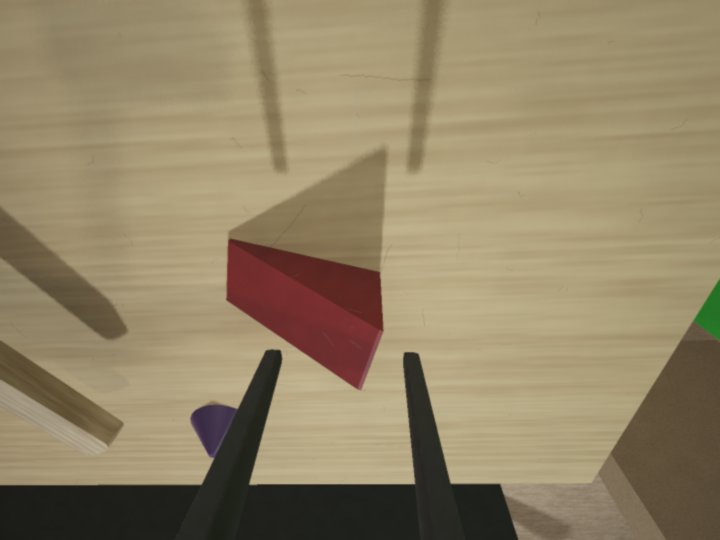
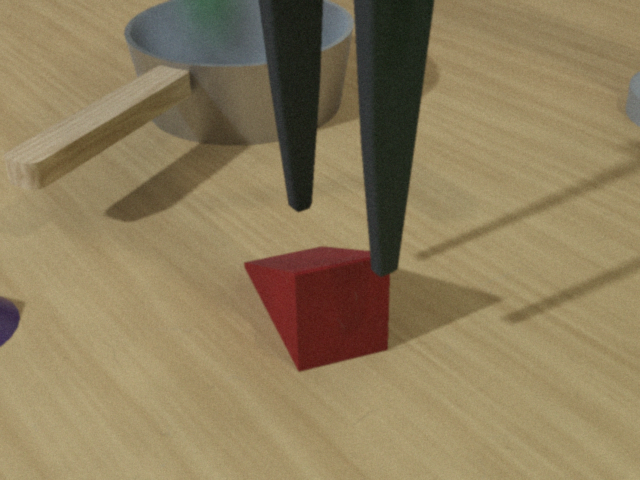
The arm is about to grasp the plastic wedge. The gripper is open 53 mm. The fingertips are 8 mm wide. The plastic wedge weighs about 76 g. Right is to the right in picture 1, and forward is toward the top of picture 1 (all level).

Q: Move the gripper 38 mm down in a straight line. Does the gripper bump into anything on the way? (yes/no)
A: yes
